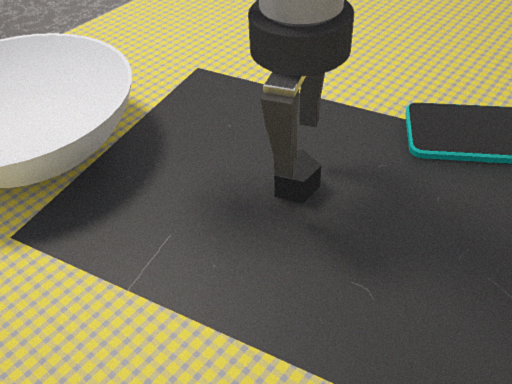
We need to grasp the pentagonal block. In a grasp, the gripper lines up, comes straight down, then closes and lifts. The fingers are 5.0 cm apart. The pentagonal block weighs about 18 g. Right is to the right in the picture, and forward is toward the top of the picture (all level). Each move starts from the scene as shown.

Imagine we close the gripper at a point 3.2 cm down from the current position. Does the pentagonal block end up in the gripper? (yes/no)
yes

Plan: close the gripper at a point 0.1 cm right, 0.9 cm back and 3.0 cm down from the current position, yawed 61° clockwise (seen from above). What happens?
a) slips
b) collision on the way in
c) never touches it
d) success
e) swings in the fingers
d

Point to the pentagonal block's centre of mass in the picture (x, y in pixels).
(295, 176)

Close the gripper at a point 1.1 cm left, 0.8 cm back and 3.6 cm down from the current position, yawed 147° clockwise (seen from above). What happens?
It's held firmly, and lifts cleanly.

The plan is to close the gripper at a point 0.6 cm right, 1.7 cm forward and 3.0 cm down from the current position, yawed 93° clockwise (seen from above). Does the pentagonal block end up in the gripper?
No.

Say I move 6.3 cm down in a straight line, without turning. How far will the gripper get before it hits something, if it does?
About 4.2 cm
